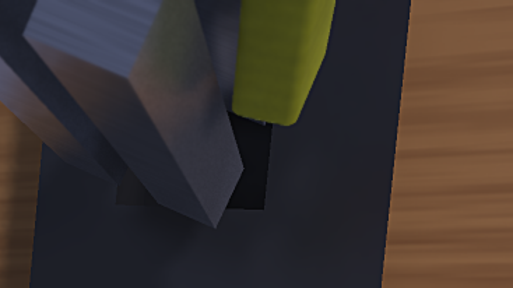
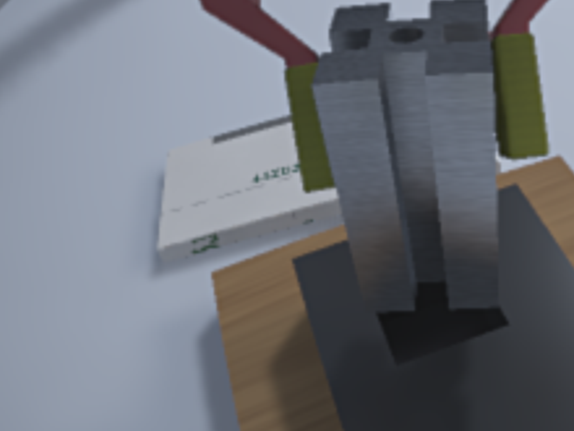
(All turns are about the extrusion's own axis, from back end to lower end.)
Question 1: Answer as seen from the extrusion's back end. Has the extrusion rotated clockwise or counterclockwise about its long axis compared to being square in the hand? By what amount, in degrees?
Clockwise, 9.2°
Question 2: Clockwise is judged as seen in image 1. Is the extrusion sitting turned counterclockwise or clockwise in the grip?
Clockwise
